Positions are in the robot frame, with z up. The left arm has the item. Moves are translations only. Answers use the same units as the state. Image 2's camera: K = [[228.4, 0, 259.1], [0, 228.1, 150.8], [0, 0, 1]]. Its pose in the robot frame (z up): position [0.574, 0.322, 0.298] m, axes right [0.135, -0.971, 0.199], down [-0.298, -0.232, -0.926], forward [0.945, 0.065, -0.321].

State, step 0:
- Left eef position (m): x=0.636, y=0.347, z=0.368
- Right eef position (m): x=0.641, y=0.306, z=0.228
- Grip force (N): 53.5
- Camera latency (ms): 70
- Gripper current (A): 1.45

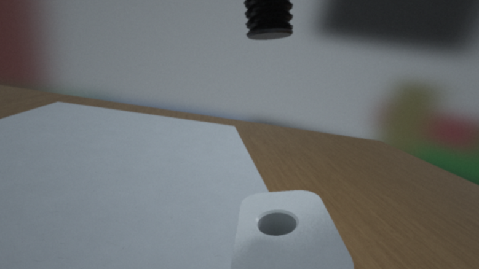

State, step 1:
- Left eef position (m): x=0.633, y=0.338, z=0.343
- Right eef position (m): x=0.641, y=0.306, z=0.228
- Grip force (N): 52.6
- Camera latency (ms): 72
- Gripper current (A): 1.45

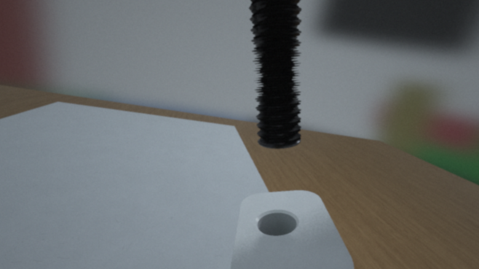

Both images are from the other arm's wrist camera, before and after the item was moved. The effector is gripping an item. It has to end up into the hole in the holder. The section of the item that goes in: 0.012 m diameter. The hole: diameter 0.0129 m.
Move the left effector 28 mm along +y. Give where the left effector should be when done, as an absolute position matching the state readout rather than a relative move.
x=0.633, y=0.366, z=0.343
